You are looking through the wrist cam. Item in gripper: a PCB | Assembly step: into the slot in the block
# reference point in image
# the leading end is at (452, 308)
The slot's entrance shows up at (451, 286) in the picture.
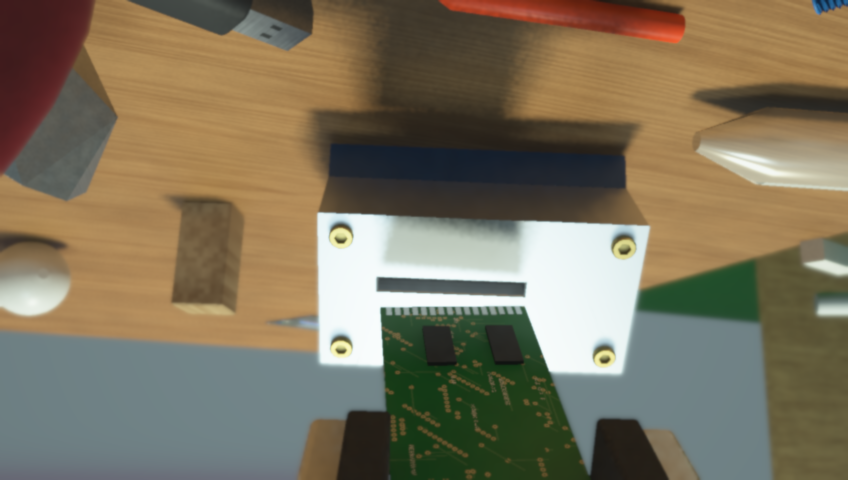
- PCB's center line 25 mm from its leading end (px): (466, 372)
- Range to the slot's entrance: 19.0 cm
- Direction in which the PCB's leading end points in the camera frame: [-0.08, -0.45, 0.89]
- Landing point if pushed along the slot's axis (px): (451, 287)
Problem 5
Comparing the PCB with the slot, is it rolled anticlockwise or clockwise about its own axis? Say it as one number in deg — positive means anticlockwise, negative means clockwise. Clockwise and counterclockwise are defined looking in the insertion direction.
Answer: 0.2
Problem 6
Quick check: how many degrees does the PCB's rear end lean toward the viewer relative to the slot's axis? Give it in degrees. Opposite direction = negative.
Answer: -0.7
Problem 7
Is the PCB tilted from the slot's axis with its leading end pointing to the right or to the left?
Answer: Left
